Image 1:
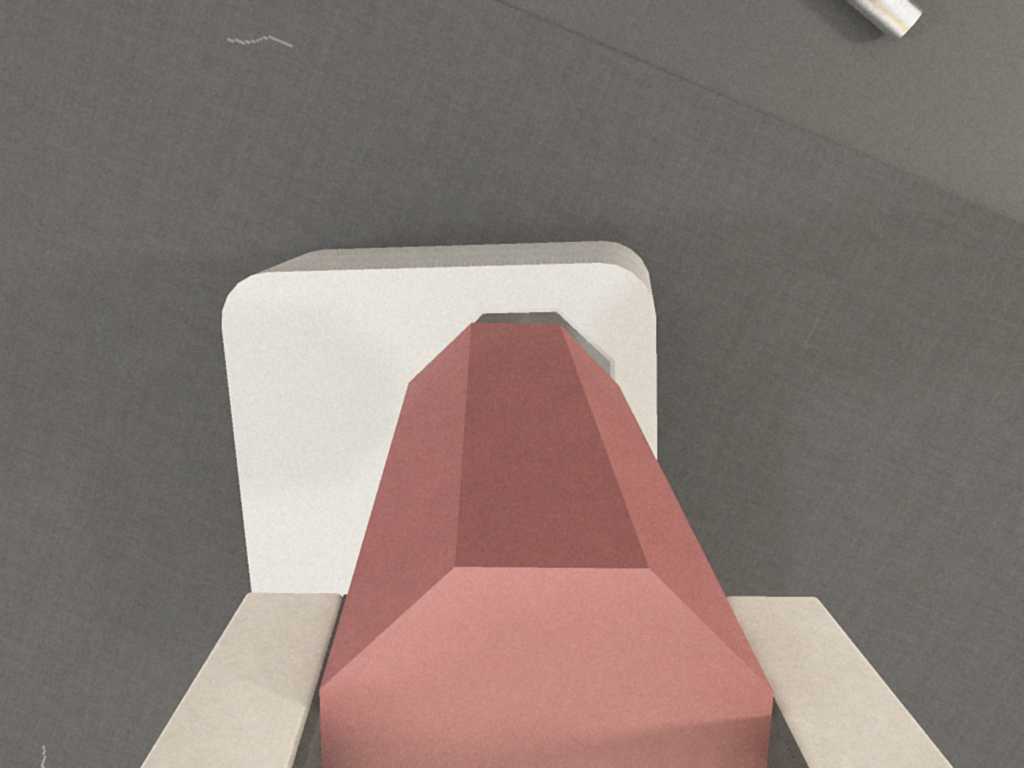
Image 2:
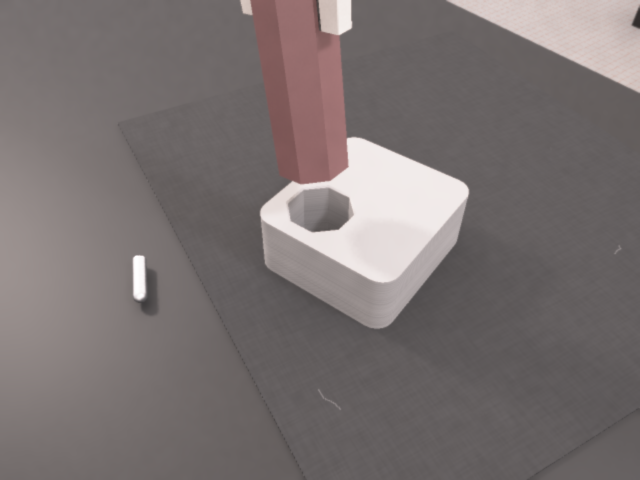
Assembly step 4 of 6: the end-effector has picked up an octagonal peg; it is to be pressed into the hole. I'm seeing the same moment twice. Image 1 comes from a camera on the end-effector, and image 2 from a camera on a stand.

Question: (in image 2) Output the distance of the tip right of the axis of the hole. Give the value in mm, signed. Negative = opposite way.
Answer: -4.3

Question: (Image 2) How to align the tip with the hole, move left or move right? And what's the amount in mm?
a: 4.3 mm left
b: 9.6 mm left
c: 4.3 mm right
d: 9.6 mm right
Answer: c

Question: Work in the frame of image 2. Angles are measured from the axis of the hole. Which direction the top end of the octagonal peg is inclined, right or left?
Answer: It is inclined to the left.

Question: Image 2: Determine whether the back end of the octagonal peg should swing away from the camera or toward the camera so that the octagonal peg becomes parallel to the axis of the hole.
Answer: Toward

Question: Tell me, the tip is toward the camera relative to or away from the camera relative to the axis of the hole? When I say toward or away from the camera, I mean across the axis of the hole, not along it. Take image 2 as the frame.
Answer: Toward
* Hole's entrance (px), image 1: (522, 399)
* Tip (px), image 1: (513, 425)
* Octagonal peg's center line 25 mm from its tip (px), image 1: (517, 473)
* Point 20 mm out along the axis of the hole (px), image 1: (512, 427)
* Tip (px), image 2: (313, 163)
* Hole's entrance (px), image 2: (320, 207)
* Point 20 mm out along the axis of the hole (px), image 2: (320, 181)
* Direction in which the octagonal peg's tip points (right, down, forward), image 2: [0.09, 0.75, 0.65]
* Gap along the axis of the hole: 34.8 mm
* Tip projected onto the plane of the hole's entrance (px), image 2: (313, 210)
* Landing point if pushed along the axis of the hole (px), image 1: (530, 378)
